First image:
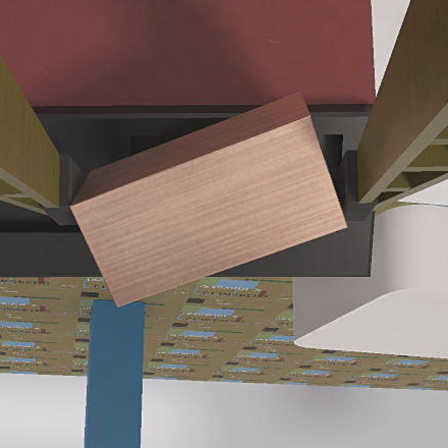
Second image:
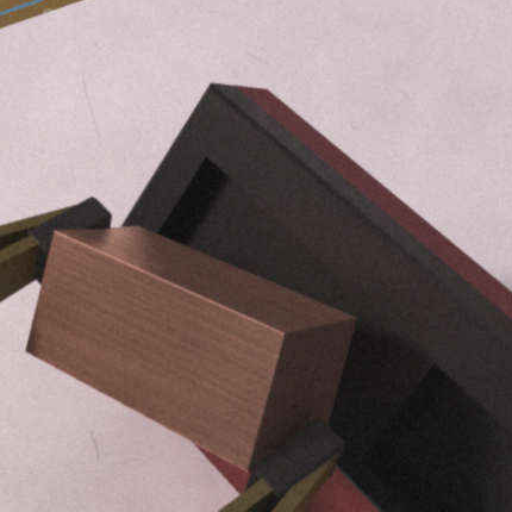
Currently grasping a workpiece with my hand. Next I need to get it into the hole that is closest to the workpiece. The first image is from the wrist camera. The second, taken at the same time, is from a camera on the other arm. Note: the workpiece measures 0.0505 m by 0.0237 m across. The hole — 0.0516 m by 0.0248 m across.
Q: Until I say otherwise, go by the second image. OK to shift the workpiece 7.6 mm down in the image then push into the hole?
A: No. That move goes the wrong way. Roll the workpiece 20° clockwise, as seen from its rear end. Shift the workpiece 7.6 mm up in the image. Then guide it straight in.

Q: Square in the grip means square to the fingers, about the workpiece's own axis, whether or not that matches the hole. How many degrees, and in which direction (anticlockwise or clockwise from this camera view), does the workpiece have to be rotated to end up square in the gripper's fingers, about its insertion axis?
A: 20°, clockwise

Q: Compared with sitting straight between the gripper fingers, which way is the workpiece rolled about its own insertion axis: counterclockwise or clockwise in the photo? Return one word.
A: counterclockwise
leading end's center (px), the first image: [212, 180]
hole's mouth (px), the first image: [236, 184]
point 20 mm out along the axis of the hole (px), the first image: [235, 209]
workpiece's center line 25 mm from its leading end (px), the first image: [208, 214]
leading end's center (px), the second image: [225, 327]
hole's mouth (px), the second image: [260, 282]
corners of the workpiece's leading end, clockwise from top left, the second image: [138, 226], [357, 317], [323, 442], [111, 336]
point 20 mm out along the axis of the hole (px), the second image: [206, 289]
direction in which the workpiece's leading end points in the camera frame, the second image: [0.59, 0.07, 0.81]
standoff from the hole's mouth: 14.8 mm
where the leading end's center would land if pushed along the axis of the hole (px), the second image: [264, 320]
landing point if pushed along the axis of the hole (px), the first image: [214, 163]
